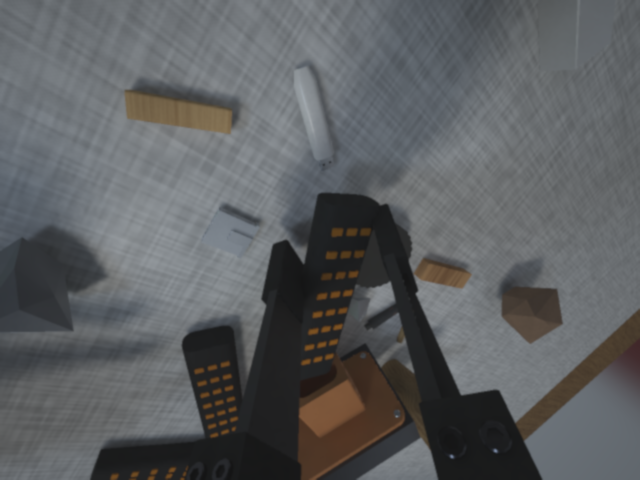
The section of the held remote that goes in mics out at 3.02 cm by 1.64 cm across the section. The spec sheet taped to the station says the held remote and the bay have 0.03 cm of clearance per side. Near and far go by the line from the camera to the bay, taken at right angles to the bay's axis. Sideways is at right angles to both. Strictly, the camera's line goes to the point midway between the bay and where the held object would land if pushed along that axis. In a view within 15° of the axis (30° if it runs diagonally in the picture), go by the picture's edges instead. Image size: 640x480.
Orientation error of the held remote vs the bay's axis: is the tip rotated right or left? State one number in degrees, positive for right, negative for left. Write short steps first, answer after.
Tip at [307, 366]
50 mm back along its center line: [322, 306]
If it were straight, that would be at [273, 320]
The difference has a component of 47.8 px right
At about 1.85 px/mm, that's 47.8 / 1.85 = 25.8 mm
Its tail end leans asin(25.8 / 50) = 31° that way, so its tip points left
Final answer: -31
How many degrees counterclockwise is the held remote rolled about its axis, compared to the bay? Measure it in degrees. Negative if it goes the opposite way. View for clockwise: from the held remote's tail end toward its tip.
3
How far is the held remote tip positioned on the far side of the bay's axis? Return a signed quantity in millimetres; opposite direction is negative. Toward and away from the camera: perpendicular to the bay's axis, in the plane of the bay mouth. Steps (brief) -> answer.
Tip at [307, 366], bay at [314, 377]
Gap along the axis ≈ 10.5 mm
Pushed straight in, it lands at [313, 374]
Its miss has a component of 3.1 px away from the camera
Scale that way ≈ 1.34 px/mm
Offset = 3.1 / 1.34 = 2.3 mm
Final answer: 2.3
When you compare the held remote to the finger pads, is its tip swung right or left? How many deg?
left, 34°
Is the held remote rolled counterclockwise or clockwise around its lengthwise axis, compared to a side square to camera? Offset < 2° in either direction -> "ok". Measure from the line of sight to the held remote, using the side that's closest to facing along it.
counterclockwise
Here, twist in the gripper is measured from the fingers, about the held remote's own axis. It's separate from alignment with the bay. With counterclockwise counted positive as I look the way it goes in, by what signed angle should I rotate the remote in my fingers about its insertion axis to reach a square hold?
-29°
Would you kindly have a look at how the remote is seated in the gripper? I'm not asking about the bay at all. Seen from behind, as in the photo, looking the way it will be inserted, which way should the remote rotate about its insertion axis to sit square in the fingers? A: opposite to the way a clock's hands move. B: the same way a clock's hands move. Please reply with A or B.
B
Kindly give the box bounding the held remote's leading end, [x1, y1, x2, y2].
[284, 354, 329, 380]
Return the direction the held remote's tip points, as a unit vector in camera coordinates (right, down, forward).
[-0.19, 0.88, 0.44]
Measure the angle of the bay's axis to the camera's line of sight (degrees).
34°
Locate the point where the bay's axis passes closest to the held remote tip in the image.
[308, 369]
